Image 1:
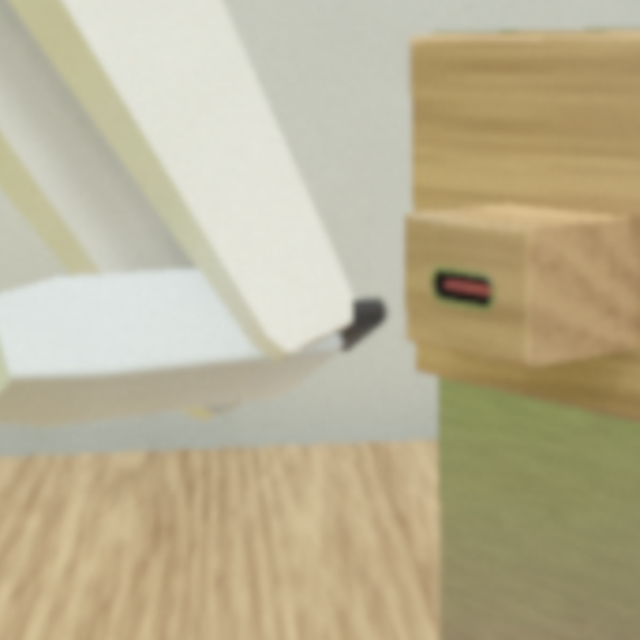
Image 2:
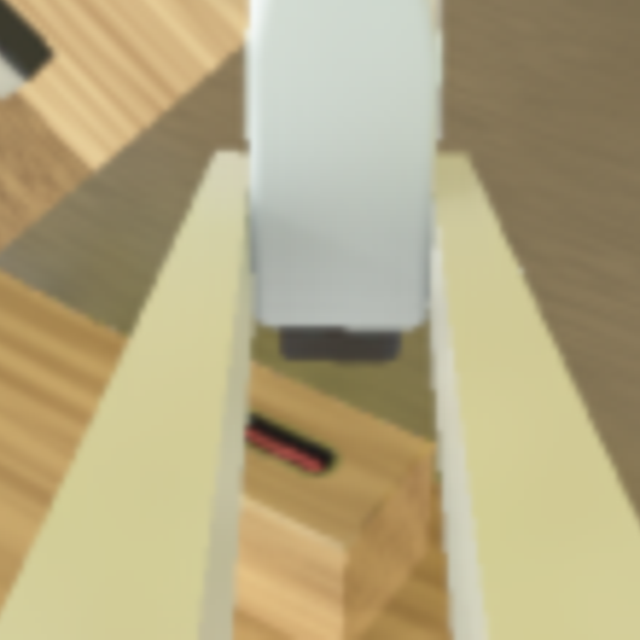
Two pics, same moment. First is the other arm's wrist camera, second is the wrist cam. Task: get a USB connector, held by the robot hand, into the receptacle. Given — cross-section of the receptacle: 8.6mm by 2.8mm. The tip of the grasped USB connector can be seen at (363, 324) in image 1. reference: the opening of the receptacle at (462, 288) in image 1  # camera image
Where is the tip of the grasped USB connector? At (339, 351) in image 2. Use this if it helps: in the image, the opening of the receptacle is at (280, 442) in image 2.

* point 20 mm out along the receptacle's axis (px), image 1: (284, 311)
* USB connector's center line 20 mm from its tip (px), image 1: (170, 342)
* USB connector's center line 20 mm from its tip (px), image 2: (342, 146)
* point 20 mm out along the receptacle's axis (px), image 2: (282, 250)
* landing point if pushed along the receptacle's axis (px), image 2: (336, 436)
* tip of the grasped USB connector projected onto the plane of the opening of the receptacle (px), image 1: (442, 313)
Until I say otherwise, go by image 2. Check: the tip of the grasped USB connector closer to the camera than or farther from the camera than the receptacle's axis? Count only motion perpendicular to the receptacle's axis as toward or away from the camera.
farther
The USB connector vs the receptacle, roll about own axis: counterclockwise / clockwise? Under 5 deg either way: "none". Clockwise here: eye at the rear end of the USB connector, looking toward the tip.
counterclockwise
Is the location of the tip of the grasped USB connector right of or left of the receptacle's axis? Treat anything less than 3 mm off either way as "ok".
right
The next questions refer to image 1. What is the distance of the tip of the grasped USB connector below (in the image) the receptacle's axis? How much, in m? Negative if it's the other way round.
0.0021
